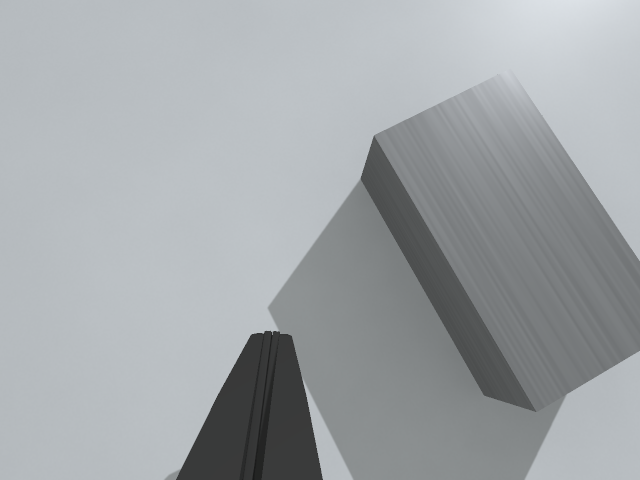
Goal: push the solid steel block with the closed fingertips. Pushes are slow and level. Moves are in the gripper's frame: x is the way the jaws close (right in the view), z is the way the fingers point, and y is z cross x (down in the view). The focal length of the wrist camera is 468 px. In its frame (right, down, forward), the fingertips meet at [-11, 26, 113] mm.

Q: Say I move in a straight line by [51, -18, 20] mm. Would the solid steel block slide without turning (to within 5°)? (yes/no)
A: yes

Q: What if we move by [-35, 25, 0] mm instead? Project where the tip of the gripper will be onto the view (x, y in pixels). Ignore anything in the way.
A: [144, 404]

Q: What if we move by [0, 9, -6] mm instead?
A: [271, 393]

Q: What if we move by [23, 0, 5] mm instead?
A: [367, 334]
